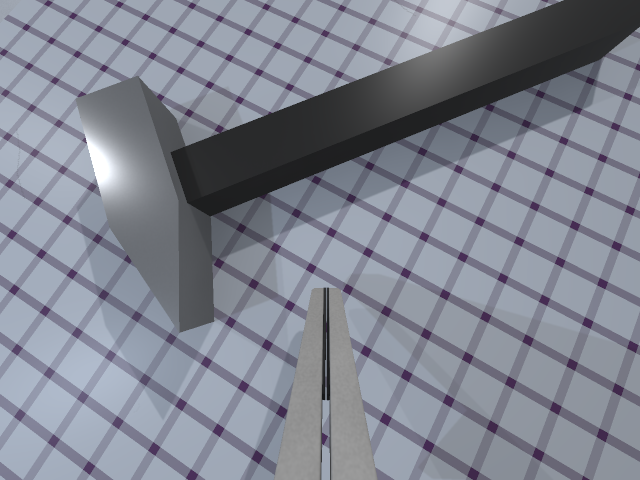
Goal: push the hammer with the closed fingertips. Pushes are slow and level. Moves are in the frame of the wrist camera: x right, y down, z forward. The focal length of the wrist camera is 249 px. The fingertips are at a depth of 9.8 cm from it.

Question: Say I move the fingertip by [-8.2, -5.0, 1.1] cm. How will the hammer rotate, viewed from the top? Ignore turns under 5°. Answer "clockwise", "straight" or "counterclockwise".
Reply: clockwise

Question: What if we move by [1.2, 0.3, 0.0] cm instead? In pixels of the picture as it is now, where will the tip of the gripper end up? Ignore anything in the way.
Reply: [357, 299]

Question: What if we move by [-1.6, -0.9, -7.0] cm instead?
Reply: [199, 338]
